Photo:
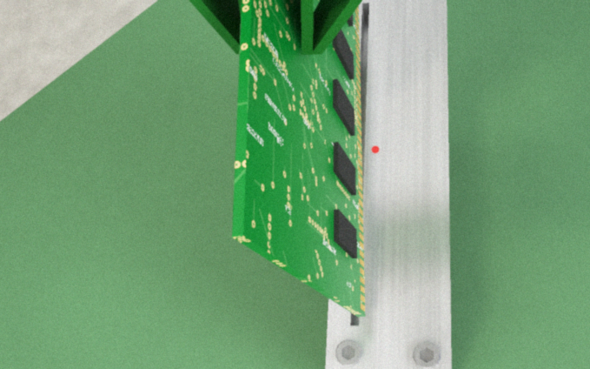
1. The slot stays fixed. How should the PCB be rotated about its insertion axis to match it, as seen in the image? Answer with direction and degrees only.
clockwise 2 degrees
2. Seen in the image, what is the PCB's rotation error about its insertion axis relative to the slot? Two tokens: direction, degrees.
anticlockwise 2
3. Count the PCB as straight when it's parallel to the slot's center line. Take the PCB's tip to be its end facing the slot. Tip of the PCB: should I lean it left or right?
Left.
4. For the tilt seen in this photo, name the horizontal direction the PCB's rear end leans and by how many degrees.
Left, 9°
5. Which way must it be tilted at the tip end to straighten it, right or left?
left
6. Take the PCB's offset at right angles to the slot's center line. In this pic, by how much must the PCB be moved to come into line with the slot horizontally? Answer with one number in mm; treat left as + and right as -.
+1 mm
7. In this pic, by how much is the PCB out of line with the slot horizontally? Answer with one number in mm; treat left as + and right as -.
-1 mm
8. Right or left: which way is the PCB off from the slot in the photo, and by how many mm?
Right, 1 mm
